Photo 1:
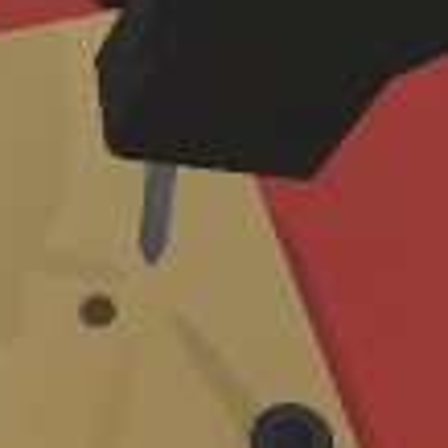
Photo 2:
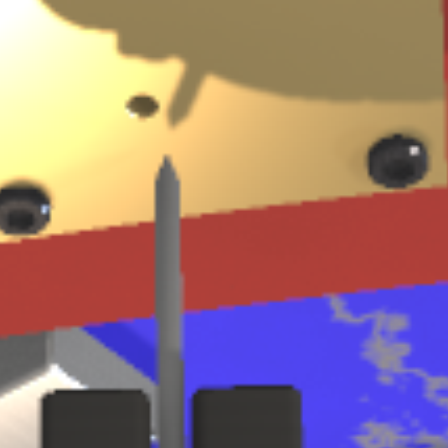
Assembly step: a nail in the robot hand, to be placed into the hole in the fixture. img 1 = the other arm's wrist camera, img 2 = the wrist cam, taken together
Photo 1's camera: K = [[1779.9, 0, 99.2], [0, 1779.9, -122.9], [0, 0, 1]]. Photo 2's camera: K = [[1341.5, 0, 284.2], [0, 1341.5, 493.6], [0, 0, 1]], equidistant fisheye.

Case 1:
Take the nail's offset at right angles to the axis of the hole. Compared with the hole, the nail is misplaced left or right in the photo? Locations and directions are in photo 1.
Right

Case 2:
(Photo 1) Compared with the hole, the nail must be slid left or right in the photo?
Left
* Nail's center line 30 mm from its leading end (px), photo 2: (170, 388)
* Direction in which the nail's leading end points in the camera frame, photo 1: [-0.04, 0.67, 0.74]

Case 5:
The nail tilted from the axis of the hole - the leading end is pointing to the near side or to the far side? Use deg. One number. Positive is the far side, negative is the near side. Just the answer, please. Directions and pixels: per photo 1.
0

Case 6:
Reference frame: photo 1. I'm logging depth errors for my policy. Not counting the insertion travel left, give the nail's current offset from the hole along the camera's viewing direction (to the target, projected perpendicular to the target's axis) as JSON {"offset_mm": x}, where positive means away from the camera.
{"offset_mm": 3.3}

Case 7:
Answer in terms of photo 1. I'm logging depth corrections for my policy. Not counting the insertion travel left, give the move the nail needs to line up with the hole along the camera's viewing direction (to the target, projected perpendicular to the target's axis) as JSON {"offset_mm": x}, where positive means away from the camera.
{"offset_mm": -3.3}
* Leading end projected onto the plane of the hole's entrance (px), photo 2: (166, 138)
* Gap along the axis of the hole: 2.5 mm
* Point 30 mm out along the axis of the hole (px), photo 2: (141, 334)
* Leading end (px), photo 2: (166, 155)
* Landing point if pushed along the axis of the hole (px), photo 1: (148, 281)
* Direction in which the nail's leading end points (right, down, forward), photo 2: [-0.06, -0.86, 0.51]
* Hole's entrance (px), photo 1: (97, 310)
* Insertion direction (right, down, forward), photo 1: [-0.04, 0.67, 0.74]
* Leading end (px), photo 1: (150, 266)
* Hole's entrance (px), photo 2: (142, 106)
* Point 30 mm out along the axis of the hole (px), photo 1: (112, 111)
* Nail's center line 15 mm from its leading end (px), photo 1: (161, 171)

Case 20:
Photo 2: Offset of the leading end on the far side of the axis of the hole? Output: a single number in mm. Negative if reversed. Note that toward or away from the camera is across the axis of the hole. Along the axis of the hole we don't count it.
4.7

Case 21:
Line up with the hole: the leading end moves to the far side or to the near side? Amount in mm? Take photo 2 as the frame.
Near side, 4.7 mm
